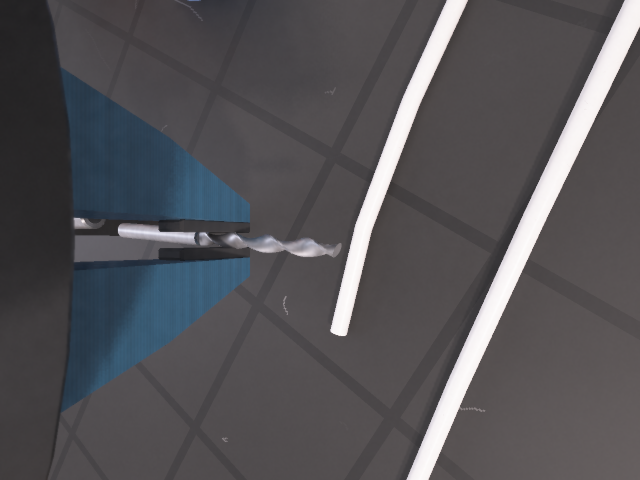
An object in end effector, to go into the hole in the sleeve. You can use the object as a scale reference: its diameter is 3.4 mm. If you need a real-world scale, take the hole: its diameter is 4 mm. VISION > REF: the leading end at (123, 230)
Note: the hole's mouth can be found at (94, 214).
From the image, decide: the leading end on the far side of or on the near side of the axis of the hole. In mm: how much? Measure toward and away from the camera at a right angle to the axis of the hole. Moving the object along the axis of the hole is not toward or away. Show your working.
Leading end at (123, 230), hole at (94, 214)
Gap along the axis ≈ 6.6 mm
Pushed straight in, it lands at (105, 229)
Its miss has a component of 10.4 px to the far side
Scale that way ≈ 3.96 px/mm
Offset = 10.4 / 3.96 = 2.6 mm
Answer: Far side, 2.6 mm
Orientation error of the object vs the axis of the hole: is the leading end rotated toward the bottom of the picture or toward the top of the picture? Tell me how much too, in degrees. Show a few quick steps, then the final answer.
Leading end at (123, 230)
50 mm back along its center line: (304, 246)
If it were straight, that would be at (310, 234)
The difference has a component of 12.4 px toward the bottom of the picture
At about 5.8 px/mm, that's 12.4 / 5.8 = 2.1 mm
Its back end leans asin(2.1 / 50) = 2° that way, so its leading end points toward the top of the picture
Answer: Up, 2°
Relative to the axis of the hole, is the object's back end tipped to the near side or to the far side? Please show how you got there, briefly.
Leading end at (123, 230)
50 mm back along its center line: (304, 246)
If it were straight, that would be at (310, 234)
The difference has a component of 6.0 px to the near side
At about 2.99 px/mm, that's 6.0 / 2.99 = 2.0 mm
Its back end leans asin(2.0 / 50) = 2° that way, so its leading end points to the far side
Answer: Near side
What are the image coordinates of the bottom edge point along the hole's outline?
(94, 223)
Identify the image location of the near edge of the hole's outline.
(86, 214)
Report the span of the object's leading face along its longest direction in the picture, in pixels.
15 px
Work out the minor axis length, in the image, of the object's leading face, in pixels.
13 px
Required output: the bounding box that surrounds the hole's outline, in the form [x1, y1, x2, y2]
[86, 206, 102, 223]
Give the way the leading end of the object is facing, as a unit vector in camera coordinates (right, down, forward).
[-0.85, -0.07, 0.52]
